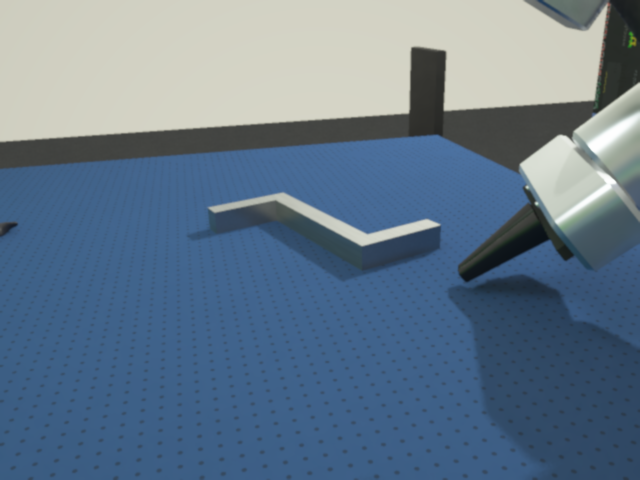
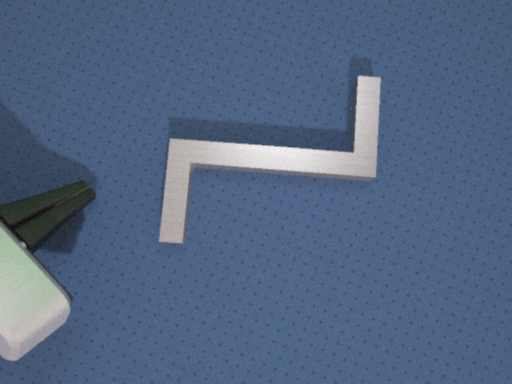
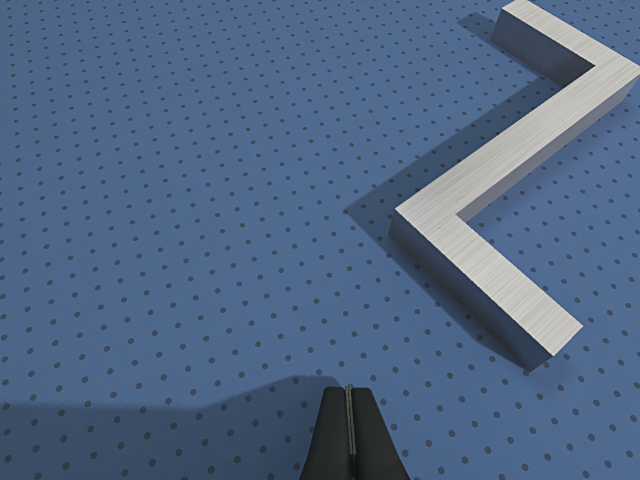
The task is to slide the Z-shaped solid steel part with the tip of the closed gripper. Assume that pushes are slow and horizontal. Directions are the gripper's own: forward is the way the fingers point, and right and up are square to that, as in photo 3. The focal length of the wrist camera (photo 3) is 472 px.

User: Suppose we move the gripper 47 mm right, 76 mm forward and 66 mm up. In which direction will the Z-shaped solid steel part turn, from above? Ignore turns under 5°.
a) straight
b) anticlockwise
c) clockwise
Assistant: c

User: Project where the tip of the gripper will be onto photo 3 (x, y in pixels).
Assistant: (452, 161)

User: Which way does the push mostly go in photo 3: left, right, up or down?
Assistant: up

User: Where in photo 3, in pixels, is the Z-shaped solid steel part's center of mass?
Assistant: (524, 147)

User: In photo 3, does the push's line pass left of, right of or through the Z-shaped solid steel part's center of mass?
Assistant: Left of it

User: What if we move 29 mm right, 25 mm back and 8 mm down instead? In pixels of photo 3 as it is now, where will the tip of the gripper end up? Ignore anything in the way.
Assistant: (451, 478)

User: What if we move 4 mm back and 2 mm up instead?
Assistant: (348, 398)
